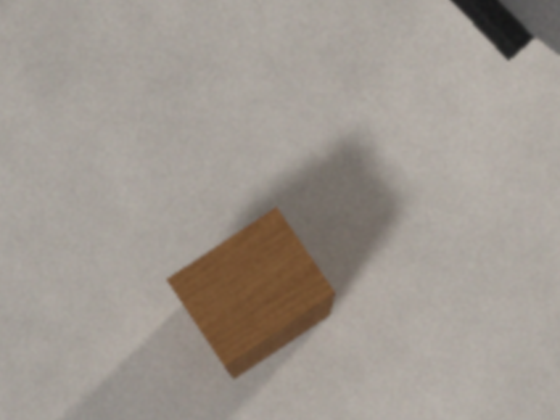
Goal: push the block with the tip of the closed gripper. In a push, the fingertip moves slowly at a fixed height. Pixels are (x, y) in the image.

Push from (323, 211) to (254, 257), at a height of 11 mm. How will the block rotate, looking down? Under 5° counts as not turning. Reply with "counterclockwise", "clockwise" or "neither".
counterclockwise
